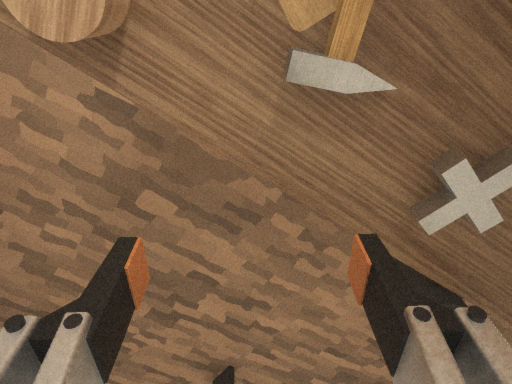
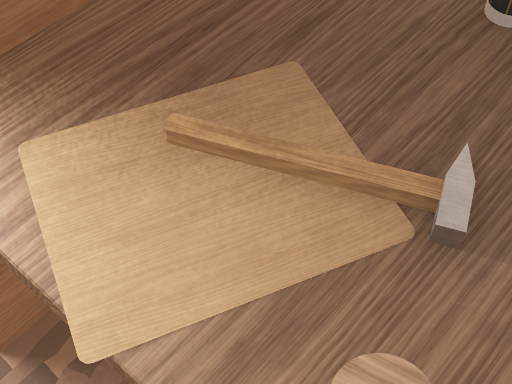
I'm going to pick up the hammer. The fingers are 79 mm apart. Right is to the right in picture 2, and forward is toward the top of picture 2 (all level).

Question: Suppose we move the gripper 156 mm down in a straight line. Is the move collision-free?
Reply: Yes
